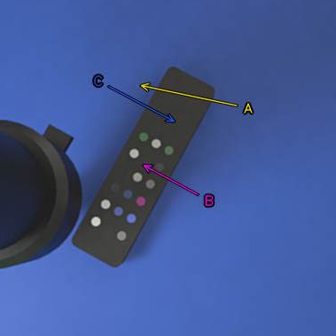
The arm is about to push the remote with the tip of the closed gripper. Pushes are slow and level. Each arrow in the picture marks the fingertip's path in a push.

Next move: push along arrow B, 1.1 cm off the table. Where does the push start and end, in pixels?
From [197, 194] to [144, 165]

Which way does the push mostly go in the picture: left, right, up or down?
left

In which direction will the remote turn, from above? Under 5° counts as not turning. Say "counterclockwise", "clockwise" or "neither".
neither
